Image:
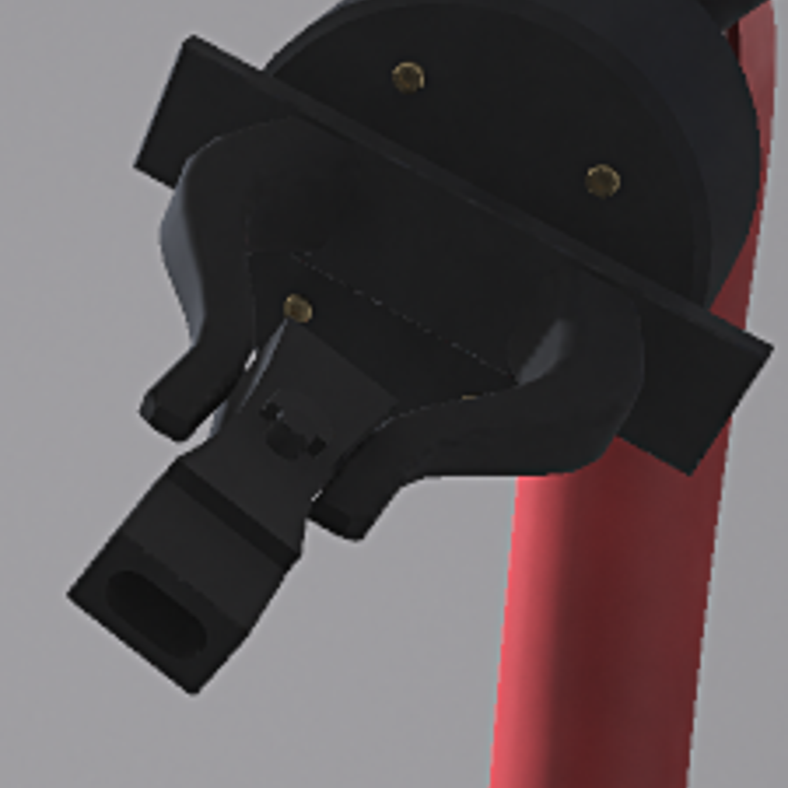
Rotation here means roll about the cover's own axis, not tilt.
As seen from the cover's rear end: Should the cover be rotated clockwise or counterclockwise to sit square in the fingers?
Clockwise
